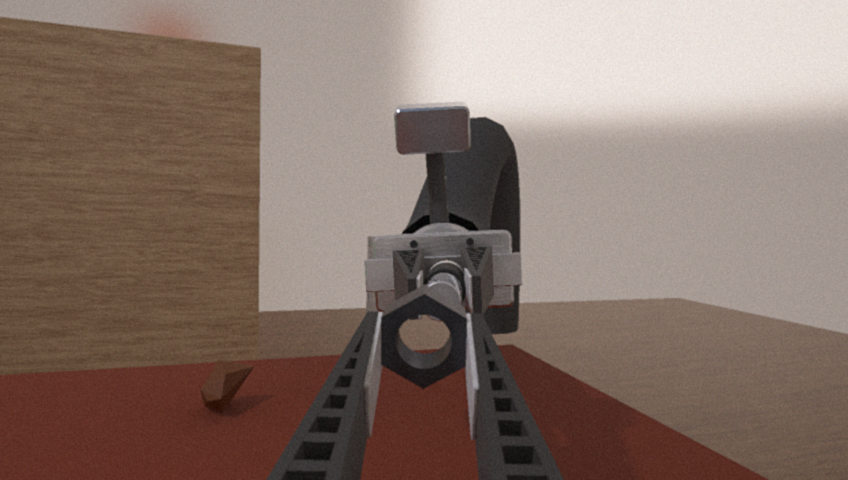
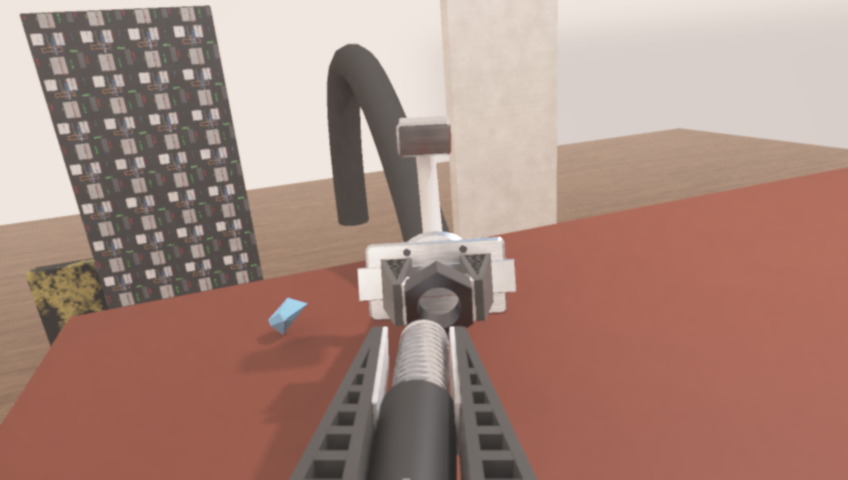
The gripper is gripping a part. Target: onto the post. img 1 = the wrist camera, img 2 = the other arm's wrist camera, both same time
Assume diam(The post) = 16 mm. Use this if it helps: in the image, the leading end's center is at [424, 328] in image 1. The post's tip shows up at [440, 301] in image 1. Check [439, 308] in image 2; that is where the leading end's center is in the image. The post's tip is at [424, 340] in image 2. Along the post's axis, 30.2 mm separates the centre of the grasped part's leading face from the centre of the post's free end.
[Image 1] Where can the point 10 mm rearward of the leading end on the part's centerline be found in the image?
[424, 338]
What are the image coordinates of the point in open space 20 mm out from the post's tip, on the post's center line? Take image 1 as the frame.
[438, 310]
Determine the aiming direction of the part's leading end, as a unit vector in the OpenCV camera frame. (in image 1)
[0.01, -0.13, 0.99]
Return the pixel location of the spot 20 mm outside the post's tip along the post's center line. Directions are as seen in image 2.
[426, 311]
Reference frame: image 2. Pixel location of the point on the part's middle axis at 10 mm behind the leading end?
[438, 298]
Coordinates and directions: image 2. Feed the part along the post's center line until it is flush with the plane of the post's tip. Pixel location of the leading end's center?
[437, 351]
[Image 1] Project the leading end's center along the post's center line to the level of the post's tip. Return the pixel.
[430, 312]
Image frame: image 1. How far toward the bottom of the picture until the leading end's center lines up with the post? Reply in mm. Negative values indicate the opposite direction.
-4.3
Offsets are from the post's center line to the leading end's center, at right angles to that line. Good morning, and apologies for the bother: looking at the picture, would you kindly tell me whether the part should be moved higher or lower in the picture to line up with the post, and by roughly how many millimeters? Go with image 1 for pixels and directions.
Higher, by 4.3 mm
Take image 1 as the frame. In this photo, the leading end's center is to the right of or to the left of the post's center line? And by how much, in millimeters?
4.1 mm left
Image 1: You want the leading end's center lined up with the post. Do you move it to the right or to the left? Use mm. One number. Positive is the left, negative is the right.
-4.1
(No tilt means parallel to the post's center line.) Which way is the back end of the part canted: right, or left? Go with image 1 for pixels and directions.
It's canted right.
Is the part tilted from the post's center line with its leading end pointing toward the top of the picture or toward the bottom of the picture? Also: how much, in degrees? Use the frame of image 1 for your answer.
5° up
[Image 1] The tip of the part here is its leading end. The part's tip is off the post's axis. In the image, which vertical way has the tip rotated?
Up
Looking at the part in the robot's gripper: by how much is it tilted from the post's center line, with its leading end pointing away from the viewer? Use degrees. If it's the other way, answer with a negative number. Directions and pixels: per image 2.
-6
